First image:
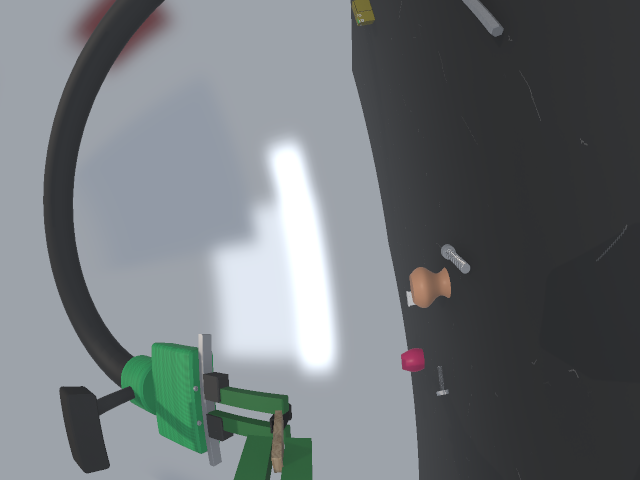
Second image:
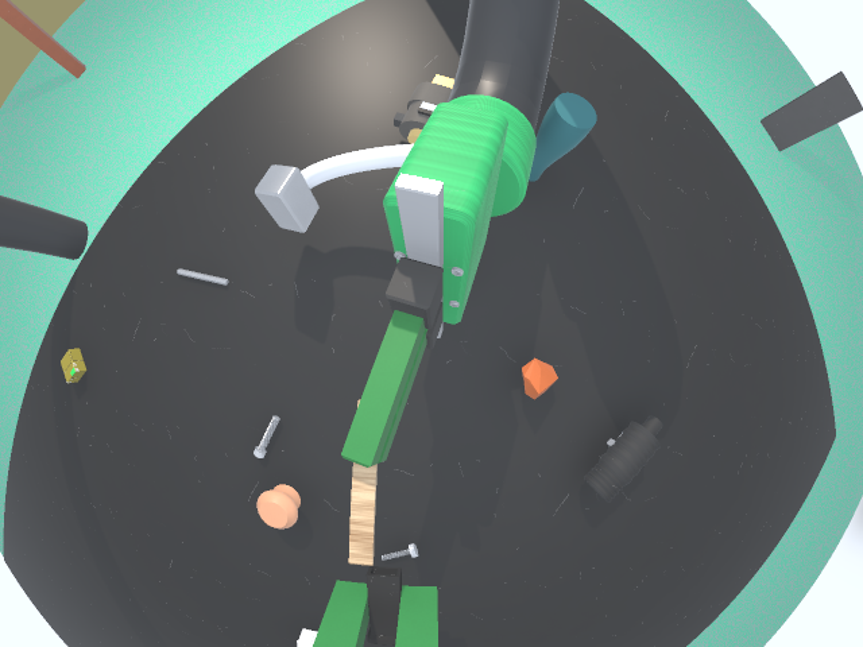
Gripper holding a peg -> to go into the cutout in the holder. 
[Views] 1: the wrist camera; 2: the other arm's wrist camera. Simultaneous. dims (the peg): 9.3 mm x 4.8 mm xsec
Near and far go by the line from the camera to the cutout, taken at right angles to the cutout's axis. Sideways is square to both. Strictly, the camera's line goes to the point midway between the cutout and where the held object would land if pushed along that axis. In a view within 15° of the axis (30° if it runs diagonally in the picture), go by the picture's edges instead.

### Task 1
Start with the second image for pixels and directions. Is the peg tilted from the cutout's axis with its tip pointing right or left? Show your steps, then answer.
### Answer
Tip at (361,563)
30 mm back along its center line: (363,493)
If it were straight, that would be at (358,495)
The difference has a component of 4.9 px right
At about 2.57 px/mm, that's 4.9 / 2.57 = 1.9 mm
Its back end leans asin(1.9 / 30) = 4° that way, so its tip points left
So: Left

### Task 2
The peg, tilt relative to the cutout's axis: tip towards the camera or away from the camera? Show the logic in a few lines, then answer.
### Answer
If it were straight, the peg would be seen about 63° from end-on
It's seen about 74° from end-on
Its back end leans 74 - 63 = 11° away from the camera, so its tip points towards the camera
So: Towards

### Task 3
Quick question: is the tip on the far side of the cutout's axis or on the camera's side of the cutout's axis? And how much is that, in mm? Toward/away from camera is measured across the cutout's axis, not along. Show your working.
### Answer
The second image: tip at (361,563), cutout at (384,571)
The first image: tip at (279,415), cutout at (275,426)
Let g be the gap along the axis, d the offset away from the second image's camera, and s the offset to the right in the second image
s ≈ -8.7 mm
In the second image it looks 3.1 mm out along the axis: 0.88 g + 0.48 d + 0.02 s = 3.1
In the first image it looks -8.4 mm out along the axis: 0.46 g - 0.58 d + 0.67 s = -8.4
Solving: g = 0.9 mm, d = 5.2 mm
So: Far side, 5.2 mm

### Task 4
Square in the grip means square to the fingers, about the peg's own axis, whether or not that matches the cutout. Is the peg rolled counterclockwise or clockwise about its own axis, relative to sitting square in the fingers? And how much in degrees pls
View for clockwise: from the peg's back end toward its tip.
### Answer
Counterclockwise, 5 degrees
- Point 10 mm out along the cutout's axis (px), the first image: (272,431)
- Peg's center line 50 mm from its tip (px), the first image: (278,448)
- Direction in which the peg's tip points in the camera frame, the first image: [-0.14, 0.30, 0.94]
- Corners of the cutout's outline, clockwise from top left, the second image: (372,567), (397,569), (396,575), (370,573)
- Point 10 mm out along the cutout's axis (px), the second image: (383,549)
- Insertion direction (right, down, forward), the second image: [0.00, 0.97, -0.23]
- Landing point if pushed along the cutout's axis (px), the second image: (361,565)
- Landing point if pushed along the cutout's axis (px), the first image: (279,415)
